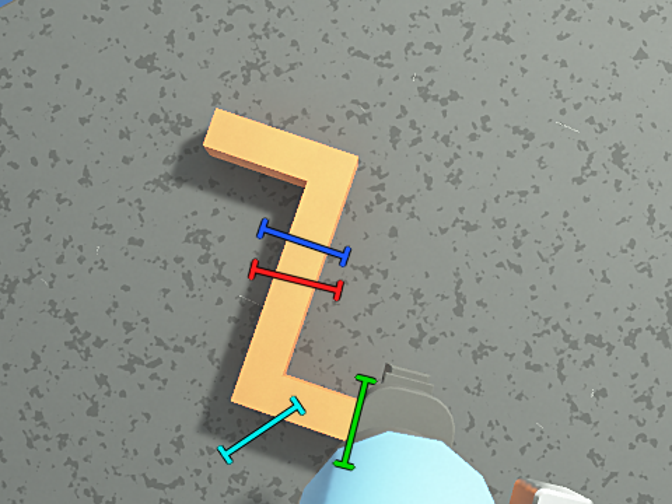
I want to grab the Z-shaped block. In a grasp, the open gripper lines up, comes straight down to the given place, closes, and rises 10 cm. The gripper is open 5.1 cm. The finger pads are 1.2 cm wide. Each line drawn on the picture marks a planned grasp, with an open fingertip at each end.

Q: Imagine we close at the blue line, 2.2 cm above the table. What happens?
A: It's held firmly, and lifts cleanly.
